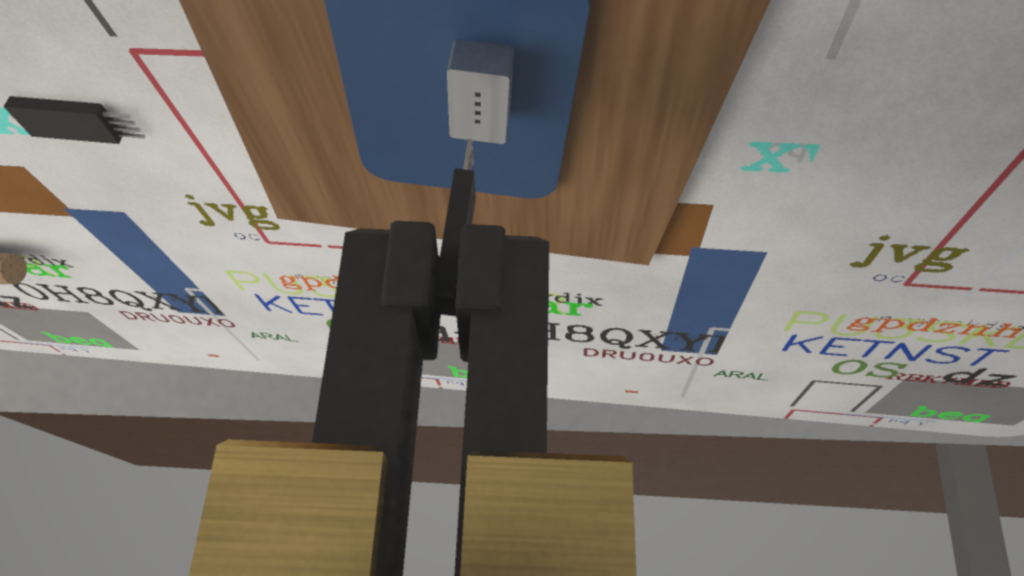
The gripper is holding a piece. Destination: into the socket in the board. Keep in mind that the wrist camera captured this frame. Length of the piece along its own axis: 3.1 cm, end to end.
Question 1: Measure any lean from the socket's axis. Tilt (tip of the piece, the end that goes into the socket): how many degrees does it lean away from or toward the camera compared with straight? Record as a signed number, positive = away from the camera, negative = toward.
-9°
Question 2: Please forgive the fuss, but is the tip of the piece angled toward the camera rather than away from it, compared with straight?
Yes
